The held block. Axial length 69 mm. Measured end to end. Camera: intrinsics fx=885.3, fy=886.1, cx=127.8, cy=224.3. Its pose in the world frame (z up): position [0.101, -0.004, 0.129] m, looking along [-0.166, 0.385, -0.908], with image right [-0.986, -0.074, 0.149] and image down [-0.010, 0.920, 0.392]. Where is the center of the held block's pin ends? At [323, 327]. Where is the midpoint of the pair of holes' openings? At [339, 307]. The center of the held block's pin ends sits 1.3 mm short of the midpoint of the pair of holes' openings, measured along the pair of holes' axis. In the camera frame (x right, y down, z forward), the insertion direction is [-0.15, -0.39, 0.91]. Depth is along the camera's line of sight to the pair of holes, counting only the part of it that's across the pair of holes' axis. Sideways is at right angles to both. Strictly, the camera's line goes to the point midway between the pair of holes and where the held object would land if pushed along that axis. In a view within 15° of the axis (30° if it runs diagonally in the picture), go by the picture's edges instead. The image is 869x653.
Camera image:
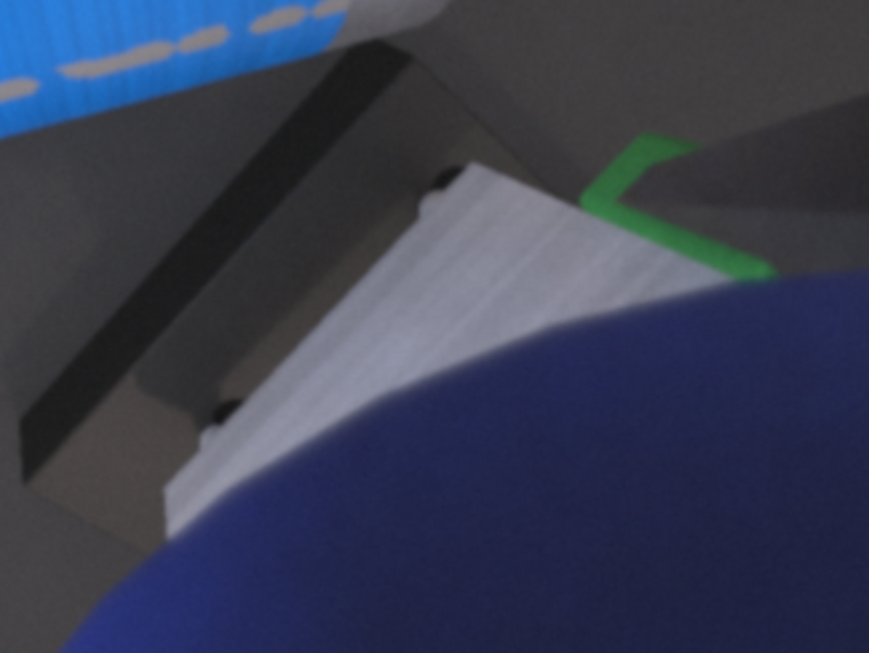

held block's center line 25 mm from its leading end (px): [365, 399]
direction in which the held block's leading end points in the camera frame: [0.01, -0.23, 0.97]
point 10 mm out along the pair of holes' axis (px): [365, 342]
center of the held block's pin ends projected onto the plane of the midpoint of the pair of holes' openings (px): [320, 323]
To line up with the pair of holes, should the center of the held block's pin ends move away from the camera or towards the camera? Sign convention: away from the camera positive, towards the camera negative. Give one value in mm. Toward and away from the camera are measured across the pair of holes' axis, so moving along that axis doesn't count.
-0.4
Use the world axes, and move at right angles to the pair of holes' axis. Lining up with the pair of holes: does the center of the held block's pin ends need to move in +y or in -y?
-y
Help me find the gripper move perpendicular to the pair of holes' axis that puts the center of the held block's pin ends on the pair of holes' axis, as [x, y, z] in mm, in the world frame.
[-2.5, -2.6, 0.0]
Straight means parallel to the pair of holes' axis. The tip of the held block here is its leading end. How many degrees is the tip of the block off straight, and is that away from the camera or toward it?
13.3°, away from the camera
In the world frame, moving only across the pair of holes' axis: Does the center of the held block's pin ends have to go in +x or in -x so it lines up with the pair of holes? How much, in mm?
-x, 2.5 mm
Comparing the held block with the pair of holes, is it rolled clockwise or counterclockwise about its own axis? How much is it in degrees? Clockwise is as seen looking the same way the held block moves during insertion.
clockwise, 0.4°
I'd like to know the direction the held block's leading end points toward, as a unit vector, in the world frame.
[-0.17, 0.16, -0.97]
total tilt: 13.4°
